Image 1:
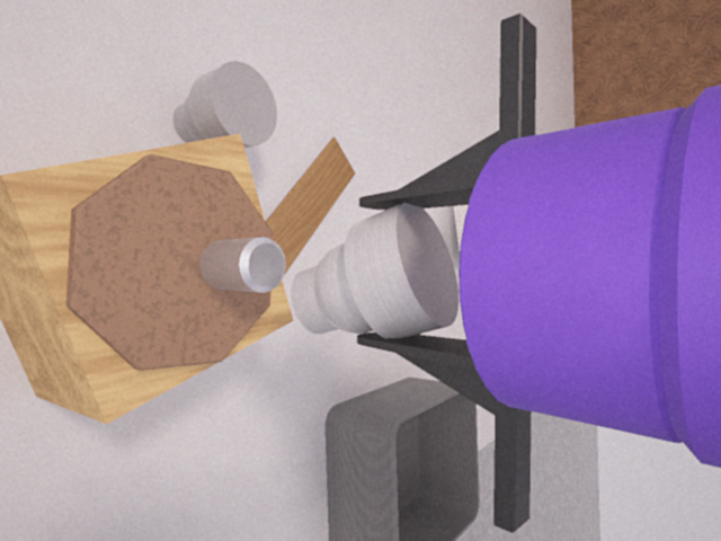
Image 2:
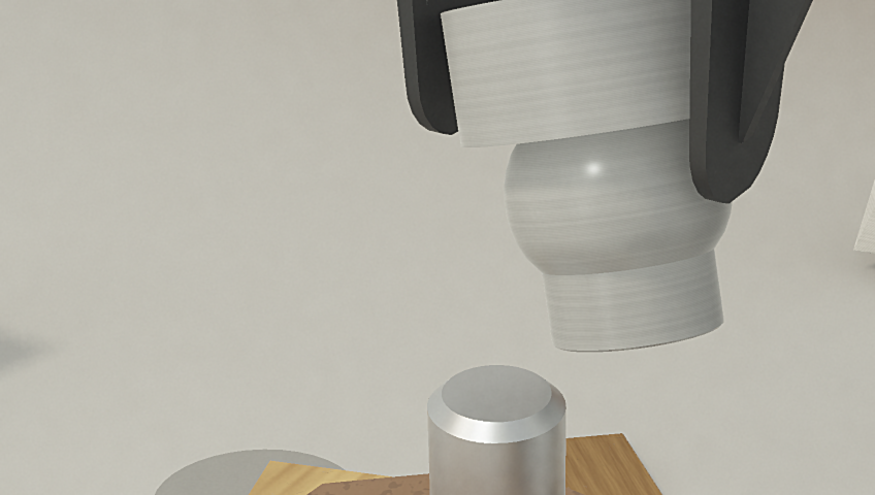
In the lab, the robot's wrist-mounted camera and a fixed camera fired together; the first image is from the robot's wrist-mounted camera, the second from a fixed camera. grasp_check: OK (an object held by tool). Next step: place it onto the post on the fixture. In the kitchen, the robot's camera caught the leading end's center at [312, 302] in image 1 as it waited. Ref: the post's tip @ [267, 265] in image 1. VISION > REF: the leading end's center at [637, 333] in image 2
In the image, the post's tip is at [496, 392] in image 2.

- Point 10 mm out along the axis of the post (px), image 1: [284, 265]
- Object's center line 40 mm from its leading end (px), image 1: [409, 269]
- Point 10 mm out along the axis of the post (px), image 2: [495, 328]
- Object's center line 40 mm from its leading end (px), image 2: [596, 44]
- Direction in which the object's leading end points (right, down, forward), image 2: [0.15, 0.98, 0.11]
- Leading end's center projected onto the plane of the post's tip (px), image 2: [636, 370]
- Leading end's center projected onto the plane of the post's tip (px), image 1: [302, 301]
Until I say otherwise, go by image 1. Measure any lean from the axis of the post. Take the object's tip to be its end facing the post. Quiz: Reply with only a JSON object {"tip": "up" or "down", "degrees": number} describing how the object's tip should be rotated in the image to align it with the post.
{"tip": "up", "degrees": 18}
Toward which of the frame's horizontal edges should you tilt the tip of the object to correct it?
Toward the top edge
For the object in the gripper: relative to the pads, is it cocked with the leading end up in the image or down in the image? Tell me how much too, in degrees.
Down, 18 degrees
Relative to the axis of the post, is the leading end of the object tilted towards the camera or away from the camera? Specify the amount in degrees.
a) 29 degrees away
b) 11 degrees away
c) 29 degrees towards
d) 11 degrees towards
d
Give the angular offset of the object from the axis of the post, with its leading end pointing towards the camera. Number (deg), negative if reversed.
11
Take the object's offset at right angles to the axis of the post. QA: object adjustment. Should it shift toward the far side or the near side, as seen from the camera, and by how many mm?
Near side, 16.4 mm
